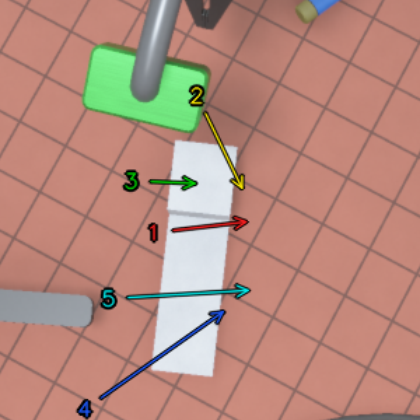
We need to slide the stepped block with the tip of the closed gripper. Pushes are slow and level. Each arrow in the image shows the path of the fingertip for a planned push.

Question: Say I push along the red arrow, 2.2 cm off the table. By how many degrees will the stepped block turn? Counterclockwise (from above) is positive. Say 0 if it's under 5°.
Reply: 0
